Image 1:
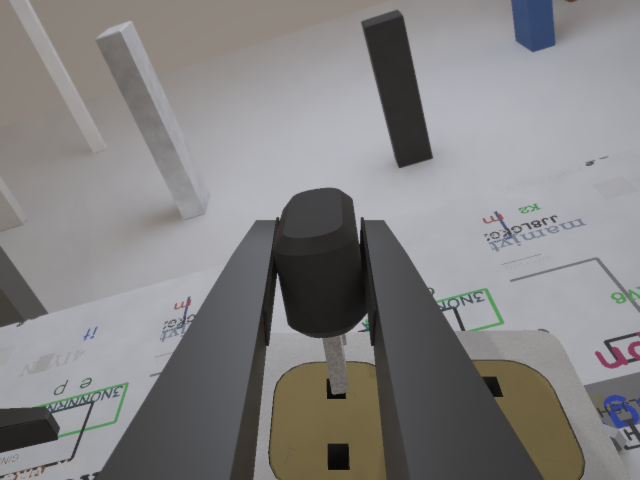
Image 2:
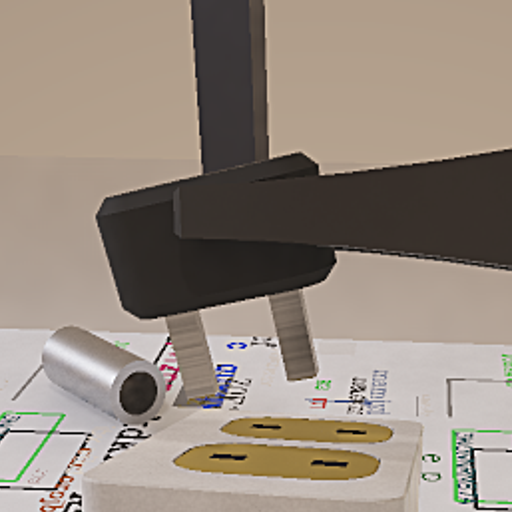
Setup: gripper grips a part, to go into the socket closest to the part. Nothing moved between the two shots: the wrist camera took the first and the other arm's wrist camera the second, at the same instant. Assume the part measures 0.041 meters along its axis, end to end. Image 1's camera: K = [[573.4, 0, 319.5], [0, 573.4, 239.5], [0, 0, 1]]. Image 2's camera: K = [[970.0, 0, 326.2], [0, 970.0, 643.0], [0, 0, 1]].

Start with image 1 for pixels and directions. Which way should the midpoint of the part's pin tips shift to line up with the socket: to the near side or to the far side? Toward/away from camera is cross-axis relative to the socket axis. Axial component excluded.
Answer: near side

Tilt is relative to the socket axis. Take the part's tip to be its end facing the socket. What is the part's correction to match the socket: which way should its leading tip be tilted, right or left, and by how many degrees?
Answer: Left, 9 degrees

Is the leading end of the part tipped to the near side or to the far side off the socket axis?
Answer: near side

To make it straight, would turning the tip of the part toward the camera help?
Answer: No

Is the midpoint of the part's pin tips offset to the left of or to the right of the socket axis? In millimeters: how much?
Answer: right, 0.7 mm

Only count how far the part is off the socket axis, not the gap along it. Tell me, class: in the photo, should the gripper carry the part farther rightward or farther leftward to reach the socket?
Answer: It should carry it farther leftward.

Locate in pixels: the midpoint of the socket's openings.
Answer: [337, 420]

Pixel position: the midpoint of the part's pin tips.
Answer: [340, 362]

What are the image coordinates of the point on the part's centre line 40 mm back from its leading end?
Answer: [315, 214]

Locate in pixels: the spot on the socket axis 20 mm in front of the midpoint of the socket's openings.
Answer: [337, 364]

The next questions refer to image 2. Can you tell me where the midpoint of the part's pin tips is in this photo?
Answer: [253, 387]

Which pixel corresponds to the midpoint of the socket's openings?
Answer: [279, 460]

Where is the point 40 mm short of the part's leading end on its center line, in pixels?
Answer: [203, 181]

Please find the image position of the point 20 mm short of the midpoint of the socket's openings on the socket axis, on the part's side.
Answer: [281, 363]

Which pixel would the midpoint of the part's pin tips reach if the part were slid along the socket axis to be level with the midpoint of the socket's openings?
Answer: [252, 457]

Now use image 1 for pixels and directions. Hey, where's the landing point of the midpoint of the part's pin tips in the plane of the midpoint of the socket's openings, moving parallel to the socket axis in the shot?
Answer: [339, 402]
